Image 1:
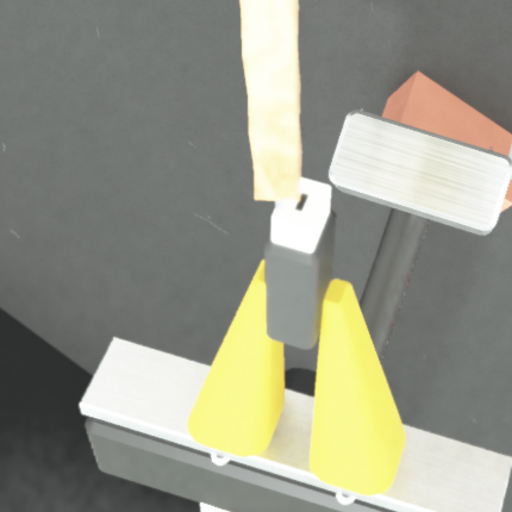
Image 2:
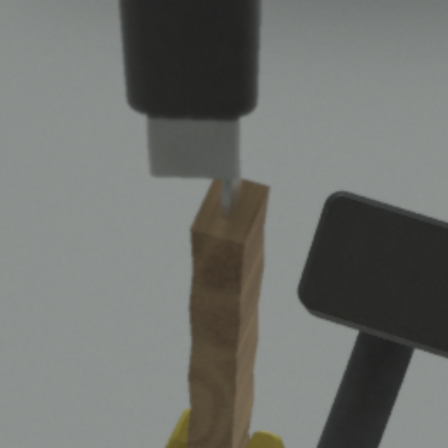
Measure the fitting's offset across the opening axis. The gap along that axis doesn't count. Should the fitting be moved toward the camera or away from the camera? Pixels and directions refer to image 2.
toward the camera
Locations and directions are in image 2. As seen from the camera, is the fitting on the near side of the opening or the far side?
far
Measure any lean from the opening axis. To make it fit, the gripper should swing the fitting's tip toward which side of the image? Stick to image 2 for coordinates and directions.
Left
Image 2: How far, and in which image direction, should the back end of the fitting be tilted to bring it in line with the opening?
2° to the right
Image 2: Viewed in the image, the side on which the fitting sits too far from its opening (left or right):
Right
